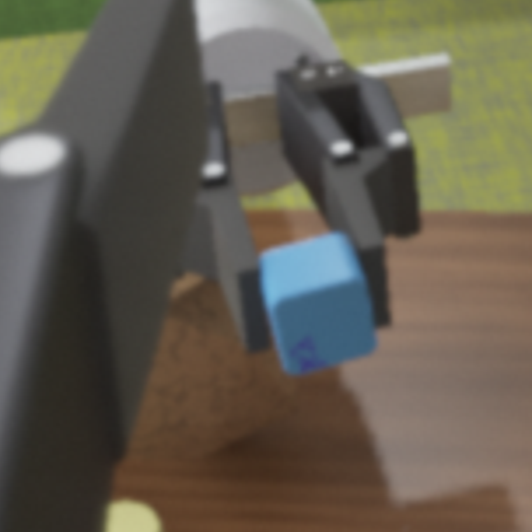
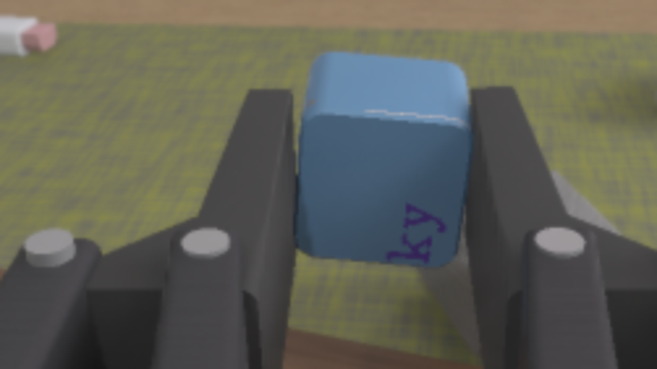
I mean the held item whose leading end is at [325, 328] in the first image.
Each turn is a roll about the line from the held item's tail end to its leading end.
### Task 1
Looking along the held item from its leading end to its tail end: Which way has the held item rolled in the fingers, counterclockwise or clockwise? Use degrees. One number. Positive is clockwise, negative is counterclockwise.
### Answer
-6
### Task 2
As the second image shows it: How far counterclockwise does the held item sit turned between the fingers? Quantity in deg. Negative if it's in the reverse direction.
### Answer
-6
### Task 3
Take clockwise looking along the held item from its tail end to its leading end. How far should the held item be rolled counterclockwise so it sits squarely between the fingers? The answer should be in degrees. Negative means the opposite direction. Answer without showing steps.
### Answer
6
